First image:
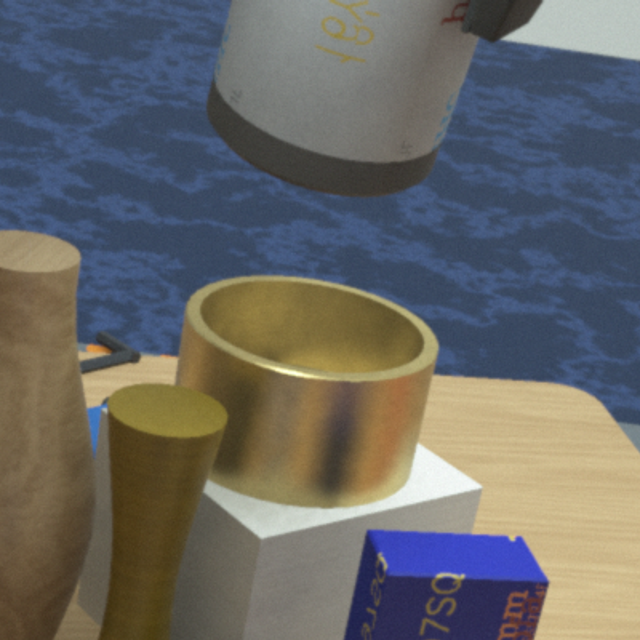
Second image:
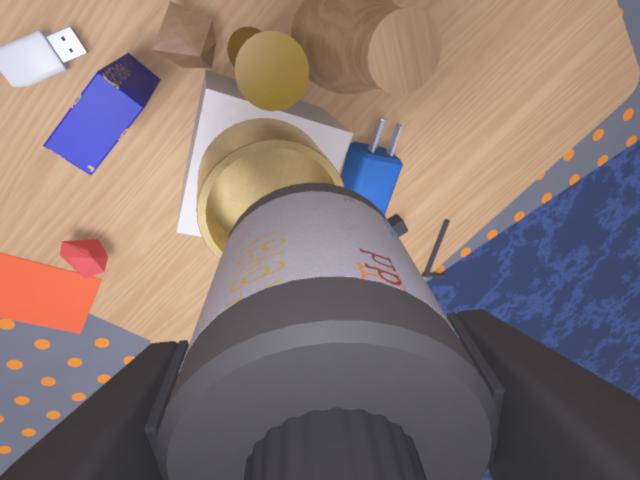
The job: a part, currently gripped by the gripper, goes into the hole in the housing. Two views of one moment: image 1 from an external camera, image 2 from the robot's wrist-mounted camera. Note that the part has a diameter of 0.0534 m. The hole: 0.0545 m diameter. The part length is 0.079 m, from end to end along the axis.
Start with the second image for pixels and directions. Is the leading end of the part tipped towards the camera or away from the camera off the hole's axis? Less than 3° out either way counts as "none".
away
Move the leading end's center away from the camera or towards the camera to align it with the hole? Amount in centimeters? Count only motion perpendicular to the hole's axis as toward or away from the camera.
0.28 cm away
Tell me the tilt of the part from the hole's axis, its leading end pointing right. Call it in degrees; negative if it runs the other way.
+9
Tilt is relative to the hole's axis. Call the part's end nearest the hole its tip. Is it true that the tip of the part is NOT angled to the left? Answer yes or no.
yes
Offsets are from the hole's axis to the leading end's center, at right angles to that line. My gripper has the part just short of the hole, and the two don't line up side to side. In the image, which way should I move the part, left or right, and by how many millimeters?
Left, 5.8 mm
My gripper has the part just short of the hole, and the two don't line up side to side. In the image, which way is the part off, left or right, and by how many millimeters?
Right, 5.8 mm
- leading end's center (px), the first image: (318, 138)
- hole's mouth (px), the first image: (312, 324)
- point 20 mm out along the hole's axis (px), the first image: (326, 246)
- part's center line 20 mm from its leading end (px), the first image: (342, 58)
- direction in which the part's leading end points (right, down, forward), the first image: [-0.21, 0.76, 0.62]
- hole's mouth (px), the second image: (275, 214)
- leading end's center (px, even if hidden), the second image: (312, 264)
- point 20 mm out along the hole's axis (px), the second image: (283, 238)
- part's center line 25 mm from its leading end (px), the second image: (317, 312)
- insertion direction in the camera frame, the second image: [-0.25, -0.49, 0.83]
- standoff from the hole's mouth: 4.54 cm
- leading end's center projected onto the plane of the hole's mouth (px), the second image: (286, 203)
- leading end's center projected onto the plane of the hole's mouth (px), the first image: (286, 322)
